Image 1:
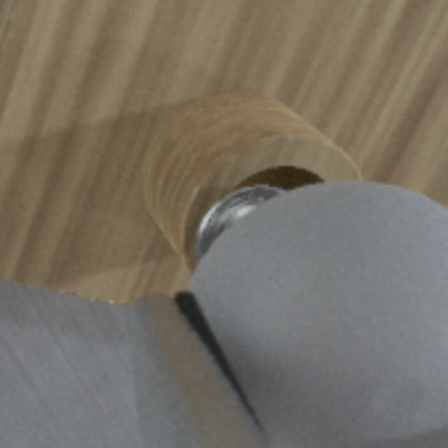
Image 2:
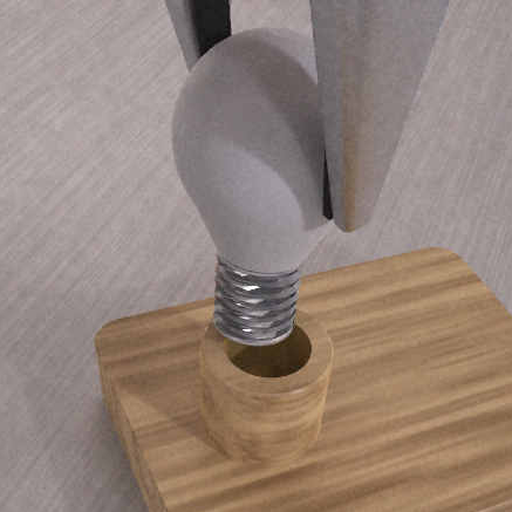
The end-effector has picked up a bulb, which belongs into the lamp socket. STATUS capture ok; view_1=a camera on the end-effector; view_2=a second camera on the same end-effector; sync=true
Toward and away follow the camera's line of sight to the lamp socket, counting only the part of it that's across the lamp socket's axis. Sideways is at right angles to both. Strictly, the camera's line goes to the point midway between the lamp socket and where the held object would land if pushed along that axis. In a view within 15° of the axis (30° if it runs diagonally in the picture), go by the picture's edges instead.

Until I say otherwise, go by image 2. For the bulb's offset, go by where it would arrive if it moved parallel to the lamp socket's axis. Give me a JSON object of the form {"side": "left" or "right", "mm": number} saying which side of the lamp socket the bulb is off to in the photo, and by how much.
{"side": "left", "mm": 2.8}
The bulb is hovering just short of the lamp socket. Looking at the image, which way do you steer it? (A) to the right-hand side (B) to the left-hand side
A
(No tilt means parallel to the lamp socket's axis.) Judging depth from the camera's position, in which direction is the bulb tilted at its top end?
Away from the camera's position
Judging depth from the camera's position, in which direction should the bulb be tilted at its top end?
Toward the camera's position
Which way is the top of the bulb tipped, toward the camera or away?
away
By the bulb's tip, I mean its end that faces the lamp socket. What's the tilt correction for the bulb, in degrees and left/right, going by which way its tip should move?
2° right
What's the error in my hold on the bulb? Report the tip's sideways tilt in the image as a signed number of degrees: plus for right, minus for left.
-2°
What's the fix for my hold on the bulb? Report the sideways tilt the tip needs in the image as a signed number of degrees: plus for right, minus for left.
2°
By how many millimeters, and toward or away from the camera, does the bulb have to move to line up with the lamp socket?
2.1 mm toward the camera.
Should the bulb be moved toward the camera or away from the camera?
toward the camera
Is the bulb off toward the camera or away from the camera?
away from the camera
